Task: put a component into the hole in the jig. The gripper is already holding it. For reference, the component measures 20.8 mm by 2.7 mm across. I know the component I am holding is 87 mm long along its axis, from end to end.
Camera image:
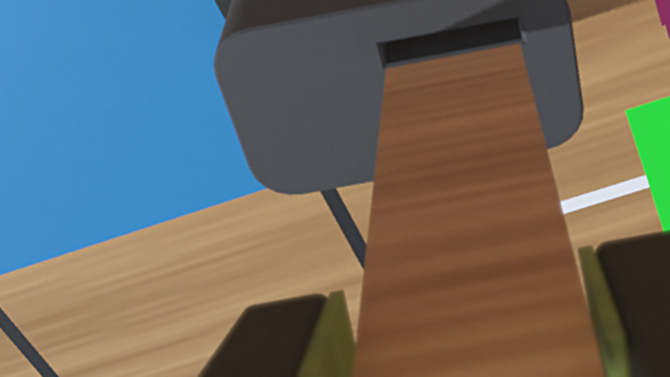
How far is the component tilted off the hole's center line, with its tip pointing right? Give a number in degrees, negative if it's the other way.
1
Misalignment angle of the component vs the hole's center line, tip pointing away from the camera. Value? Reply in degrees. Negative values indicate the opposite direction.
10
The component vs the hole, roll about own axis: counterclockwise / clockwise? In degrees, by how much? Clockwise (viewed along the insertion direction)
0 degrees
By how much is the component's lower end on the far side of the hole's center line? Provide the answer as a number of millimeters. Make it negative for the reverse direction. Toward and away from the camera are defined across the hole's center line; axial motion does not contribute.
1
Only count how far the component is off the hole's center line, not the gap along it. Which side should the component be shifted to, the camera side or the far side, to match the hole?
The camera side, 1 mm.
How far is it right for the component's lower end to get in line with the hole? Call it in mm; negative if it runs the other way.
0
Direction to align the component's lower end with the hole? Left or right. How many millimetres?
0 mm
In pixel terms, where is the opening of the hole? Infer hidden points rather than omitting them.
[452, 42]
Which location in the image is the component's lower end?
[454, 63]
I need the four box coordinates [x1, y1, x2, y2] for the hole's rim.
[380, 18, 522, 66]
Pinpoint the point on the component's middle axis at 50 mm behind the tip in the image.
[466, 237]
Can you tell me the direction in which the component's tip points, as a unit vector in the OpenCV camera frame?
[-0.04, -0.35, 0.94]
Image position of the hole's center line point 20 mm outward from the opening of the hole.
[459, 114]
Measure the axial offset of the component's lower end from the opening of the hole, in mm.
5 mm
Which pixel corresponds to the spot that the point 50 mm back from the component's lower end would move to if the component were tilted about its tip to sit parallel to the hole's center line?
[478, 301]
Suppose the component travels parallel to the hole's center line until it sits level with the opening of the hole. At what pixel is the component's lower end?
[452, 46]
